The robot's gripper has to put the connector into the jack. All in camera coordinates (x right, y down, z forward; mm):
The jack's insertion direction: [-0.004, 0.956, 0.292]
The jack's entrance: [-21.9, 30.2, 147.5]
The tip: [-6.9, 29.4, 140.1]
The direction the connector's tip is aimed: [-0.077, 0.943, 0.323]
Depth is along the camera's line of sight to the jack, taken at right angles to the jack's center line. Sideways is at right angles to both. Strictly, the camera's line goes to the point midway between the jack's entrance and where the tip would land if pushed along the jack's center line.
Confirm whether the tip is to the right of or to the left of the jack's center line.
Right
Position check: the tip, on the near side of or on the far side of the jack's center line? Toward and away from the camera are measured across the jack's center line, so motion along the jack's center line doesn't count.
Near side
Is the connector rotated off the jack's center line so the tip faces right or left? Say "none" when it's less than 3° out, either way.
Left
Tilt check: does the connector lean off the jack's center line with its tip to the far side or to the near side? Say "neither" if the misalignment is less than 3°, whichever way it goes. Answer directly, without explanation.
neither
